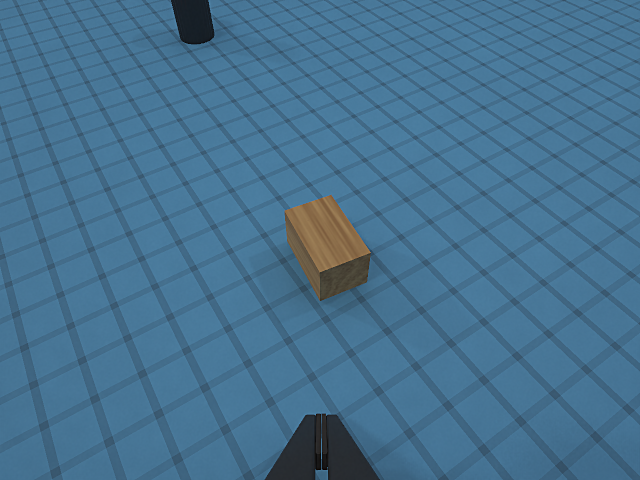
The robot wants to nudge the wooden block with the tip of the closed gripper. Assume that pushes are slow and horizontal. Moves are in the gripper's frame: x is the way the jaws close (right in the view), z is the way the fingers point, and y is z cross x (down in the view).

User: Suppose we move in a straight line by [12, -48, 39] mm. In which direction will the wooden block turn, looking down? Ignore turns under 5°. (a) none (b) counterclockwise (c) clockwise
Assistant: b

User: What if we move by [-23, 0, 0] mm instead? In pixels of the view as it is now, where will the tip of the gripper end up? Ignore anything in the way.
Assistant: [246, 421]
